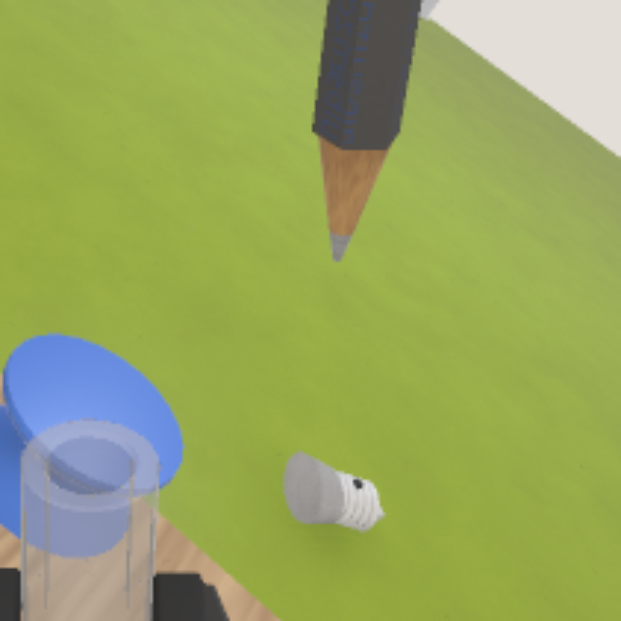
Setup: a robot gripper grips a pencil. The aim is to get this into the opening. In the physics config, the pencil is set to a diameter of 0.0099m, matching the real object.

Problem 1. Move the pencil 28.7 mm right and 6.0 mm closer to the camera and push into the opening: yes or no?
No. That move goes the wrong way. Swing the pencil's back end 5° farther from the camera, pivoting on its leading end. Move the pencil 28.7 mm left and 6.0 mm closer to the camera. Then push it straight in.
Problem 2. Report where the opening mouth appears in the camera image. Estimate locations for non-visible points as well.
[89, 461]
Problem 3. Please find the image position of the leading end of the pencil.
[337, 259]
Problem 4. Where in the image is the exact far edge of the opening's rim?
[96, 433]
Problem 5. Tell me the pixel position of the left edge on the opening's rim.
[46, 456]
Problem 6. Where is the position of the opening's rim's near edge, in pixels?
[83, 490]
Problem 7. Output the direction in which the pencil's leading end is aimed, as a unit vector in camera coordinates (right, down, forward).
[-0.01, 0.88, 0.48]
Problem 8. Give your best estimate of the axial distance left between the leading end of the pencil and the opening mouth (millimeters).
29.2
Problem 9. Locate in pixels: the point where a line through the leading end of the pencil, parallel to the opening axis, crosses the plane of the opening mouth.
[312, 455]
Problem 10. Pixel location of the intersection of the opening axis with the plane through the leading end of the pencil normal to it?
[94, 262]
